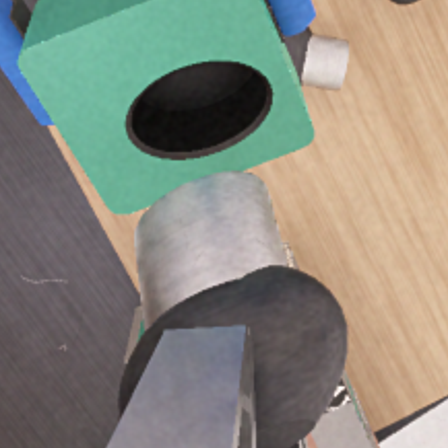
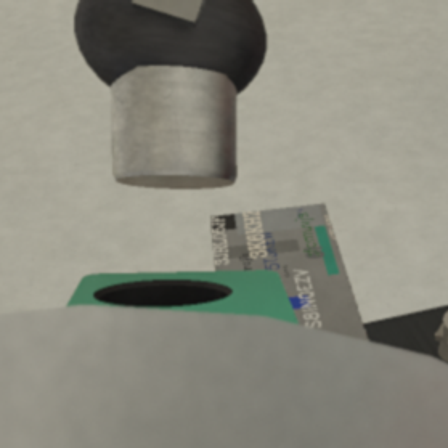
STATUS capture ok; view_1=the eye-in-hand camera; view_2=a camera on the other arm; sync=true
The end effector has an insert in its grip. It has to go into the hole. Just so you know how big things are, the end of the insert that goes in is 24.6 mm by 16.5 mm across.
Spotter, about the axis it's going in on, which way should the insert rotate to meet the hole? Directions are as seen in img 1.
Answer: Clockwise
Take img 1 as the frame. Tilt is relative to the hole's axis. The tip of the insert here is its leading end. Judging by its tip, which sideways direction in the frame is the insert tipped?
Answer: Left
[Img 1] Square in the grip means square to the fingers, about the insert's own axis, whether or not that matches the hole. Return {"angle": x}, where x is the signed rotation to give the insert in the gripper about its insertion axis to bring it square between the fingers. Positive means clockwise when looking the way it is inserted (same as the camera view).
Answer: {"angle": 16}
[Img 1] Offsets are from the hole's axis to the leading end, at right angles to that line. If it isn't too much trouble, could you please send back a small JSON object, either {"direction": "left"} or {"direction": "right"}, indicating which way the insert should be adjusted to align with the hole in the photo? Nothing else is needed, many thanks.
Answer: {"direction": "right"}
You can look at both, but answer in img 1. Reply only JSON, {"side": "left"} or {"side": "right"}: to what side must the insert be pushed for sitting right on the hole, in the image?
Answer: {"side": "right"}
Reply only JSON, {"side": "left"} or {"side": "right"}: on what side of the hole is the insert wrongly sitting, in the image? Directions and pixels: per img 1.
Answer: {"side": "left"}
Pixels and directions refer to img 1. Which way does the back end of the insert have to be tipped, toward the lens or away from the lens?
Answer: Toward the lens
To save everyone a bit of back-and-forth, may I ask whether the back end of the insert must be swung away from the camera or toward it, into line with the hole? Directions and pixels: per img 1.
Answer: Toward
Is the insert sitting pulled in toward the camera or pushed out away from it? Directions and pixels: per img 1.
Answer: Pushed out away from the camera, 6.1 mm.
